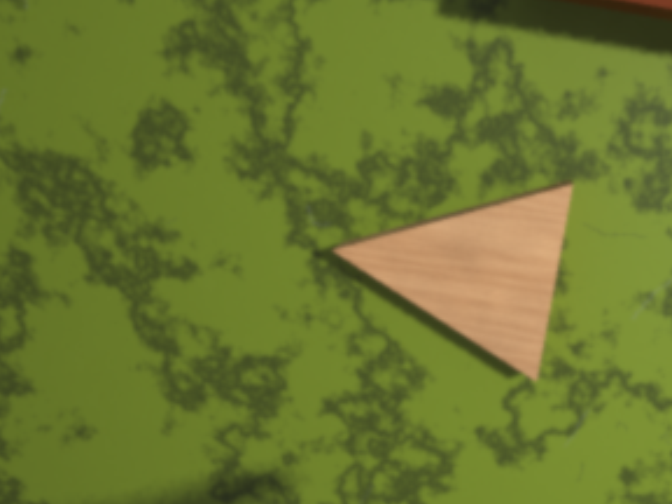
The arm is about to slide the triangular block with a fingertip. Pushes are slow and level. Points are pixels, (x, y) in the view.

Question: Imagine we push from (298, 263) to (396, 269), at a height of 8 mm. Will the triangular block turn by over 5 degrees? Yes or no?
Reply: Yes
